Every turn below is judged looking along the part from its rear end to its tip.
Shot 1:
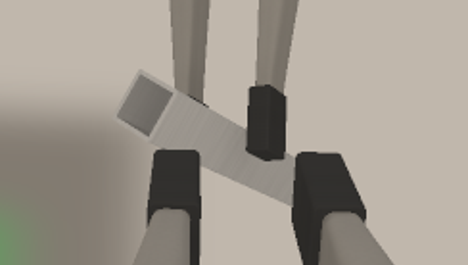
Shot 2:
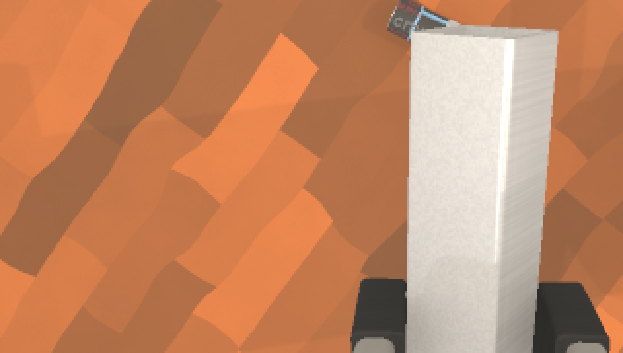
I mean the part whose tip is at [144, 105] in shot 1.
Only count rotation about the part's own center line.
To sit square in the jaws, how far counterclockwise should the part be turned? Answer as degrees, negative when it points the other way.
-31

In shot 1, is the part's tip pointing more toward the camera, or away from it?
Toward
